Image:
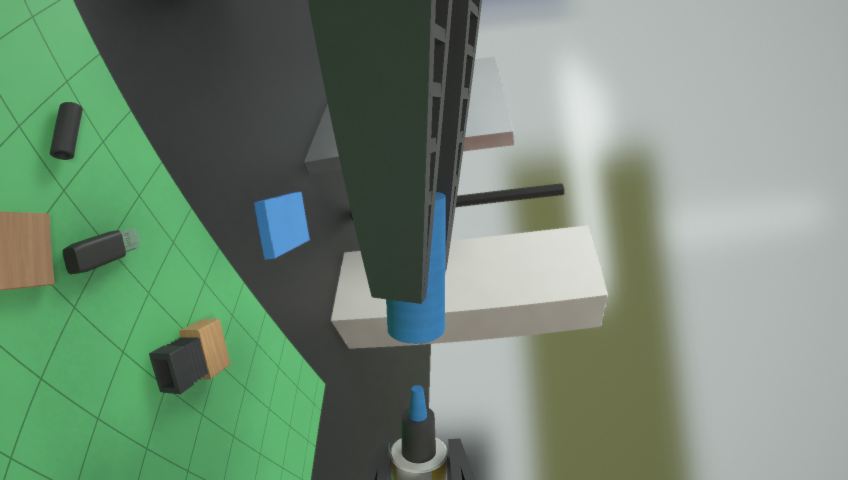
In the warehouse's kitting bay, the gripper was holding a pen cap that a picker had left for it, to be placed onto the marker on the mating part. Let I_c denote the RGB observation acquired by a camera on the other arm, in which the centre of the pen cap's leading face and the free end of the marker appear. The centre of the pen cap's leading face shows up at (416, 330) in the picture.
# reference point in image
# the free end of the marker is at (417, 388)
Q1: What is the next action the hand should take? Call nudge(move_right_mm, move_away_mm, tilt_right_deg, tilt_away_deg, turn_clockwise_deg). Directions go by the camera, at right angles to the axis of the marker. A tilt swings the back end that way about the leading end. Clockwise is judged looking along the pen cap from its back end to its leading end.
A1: nudge(0.0, 0.0, 0, 0, 0)
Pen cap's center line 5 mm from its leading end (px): (415, 313)
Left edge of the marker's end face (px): (411, 388)
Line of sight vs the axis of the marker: 54°
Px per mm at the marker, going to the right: 3.5
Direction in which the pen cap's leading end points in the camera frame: [0.01, 0.96, 0.28]
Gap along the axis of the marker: 0.0193 m
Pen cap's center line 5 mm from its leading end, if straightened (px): (415, 313)
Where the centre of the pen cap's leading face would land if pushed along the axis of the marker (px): (417, 388)
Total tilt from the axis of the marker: 0°
